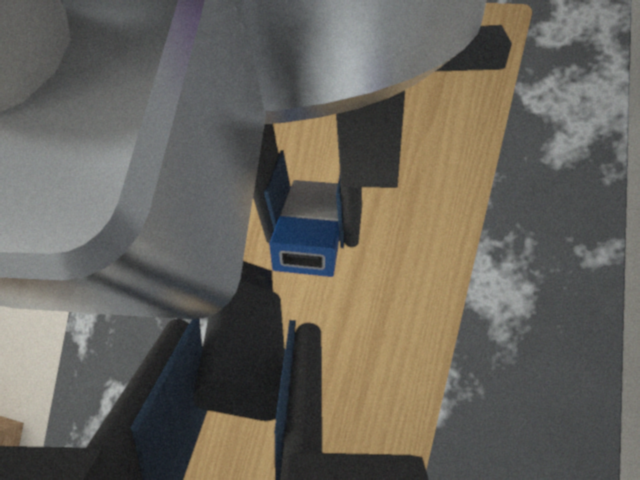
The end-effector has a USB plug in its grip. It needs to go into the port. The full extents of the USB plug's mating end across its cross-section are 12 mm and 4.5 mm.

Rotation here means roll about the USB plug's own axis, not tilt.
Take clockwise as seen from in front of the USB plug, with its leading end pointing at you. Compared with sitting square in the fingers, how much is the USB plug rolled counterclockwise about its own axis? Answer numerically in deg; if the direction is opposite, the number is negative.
25

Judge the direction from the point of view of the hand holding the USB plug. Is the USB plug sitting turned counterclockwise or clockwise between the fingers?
Clockwise

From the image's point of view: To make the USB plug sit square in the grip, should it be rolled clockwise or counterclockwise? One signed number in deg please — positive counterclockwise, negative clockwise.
25

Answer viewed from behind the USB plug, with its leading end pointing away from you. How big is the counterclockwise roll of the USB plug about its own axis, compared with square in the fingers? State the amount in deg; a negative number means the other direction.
-25
